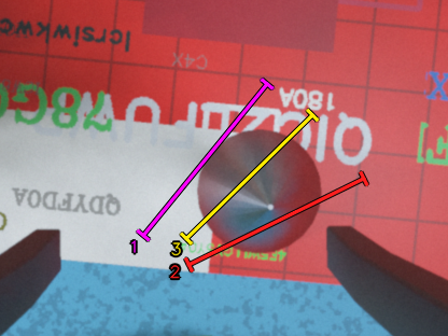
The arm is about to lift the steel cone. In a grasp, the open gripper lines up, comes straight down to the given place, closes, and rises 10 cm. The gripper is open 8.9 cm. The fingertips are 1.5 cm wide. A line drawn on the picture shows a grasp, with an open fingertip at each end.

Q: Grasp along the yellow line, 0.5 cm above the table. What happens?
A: It slips out of the fingers as they lift.
